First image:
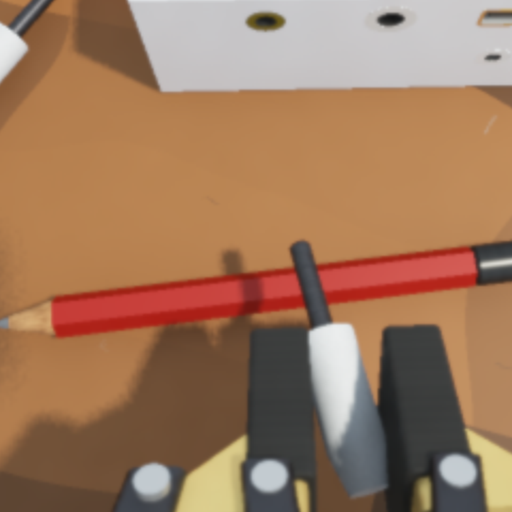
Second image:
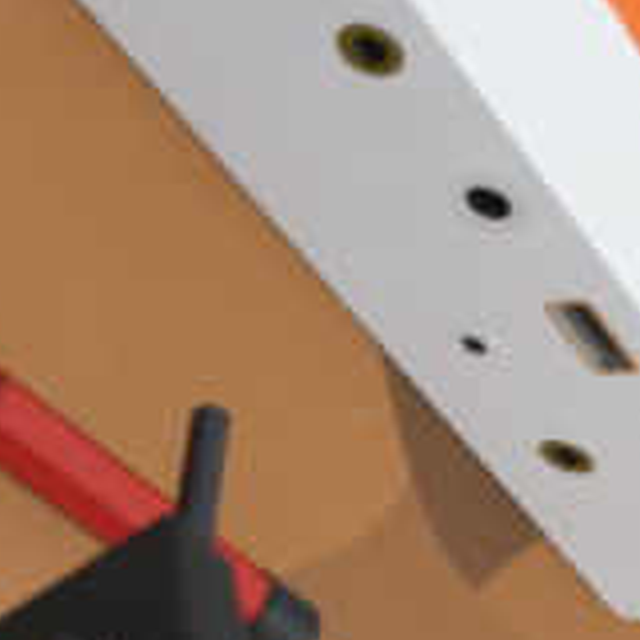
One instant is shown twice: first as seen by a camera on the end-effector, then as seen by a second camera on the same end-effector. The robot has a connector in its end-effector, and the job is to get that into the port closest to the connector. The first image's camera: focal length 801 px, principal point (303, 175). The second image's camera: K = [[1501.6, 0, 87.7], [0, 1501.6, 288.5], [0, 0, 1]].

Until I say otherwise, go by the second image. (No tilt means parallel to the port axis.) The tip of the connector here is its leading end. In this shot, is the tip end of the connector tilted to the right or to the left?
It's tilted to the left.
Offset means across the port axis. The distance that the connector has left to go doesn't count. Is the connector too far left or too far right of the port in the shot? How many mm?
Right, 3.7 mm
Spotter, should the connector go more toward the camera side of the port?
Yes
